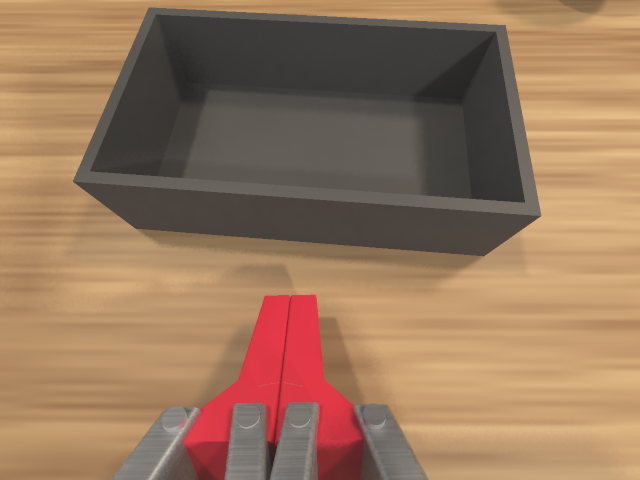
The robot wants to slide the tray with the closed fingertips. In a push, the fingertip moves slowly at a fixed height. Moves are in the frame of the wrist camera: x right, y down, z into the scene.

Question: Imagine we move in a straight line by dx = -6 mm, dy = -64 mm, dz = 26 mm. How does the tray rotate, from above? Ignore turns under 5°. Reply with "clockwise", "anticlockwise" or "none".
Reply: clockwise

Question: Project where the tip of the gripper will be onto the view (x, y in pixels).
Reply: (283, 149)

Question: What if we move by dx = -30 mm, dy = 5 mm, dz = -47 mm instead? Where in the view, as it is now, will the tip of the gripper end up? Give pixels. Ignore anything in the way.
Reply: (111, 407)
